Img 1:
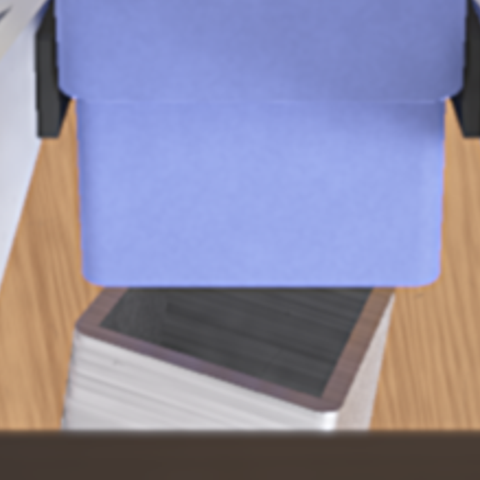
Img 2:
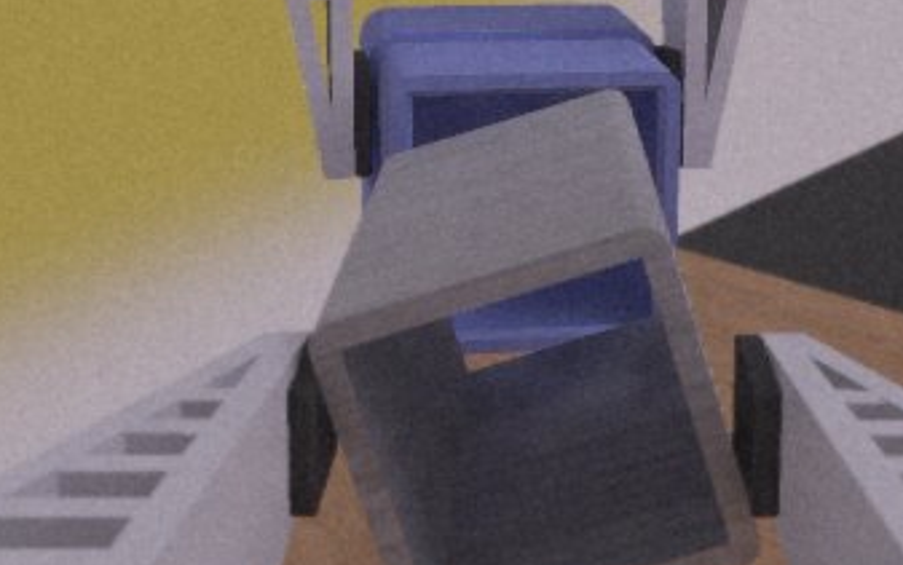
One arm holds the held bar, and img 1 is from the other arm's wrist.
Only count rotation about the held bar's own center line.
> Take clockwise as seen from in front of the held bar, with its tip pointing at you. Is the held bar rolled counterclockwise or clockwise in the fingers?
clockwise
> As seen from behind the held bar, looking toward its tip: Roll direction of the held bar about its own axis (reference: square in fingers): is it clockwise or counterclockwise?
counterclockwise
